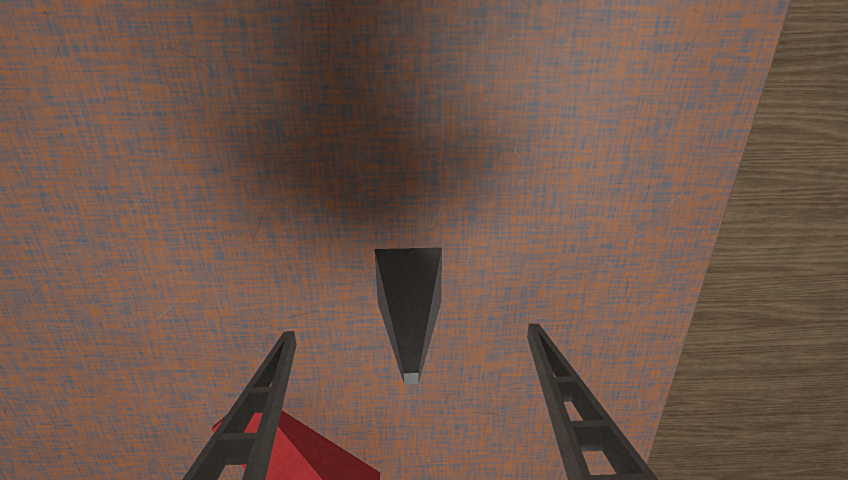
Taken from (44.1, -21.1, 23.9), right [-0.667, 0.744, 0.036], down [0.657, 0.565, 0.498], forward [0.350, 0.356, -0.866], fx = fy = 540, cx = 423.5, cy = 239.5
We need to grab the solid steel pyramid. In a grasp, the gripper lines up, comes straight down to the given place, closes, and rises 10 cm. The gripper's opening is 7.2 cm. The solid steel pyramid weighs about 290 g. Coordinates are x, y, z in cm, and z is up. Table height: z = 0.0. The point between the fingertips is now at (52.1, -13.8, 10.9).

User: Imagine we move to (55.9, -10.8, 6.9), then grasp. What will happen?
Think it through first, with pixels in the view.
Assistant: Open fingertips: (318, 364) and (490, 358)
Their height above the table: 6.9 cm
Way in: clear.
The fingers overlap it by 0.6 cm from their tips.
Width at the pads: 0.8 cm
Once gripped, the pads press on it about 10° from head-on.
Weight: about 290 g
Center of mass: (409, 301), 0.3 cm horizontally from the middle of where it's gripped
The pads can hold that.
Answer: It's held firmly, and lifts cleanly.

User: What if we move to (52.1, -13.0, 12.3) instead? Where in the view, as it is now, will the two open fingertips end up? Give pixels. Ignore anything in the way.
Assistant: (309, 383) and (555, 375)

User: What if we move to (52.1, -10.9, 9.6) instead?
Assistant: (371, 356) and (576, 349)

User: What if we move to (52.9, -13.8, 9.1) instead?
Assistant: (291, 316) and (501, 310)

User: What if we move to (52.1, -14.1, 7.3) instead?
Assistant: (305, 270) and (503, 264)

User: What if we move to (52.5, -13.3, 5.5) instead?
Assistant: (324, 260) and (503, 255)

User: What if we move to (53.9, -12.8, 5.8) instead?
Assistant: (311, 295) and (487, 290)

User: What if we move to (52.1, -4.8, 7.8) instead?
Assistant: (486, 397) and (657, 391)

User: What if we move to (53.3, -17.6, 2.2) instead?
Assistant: (241, 177) and (409, 173)
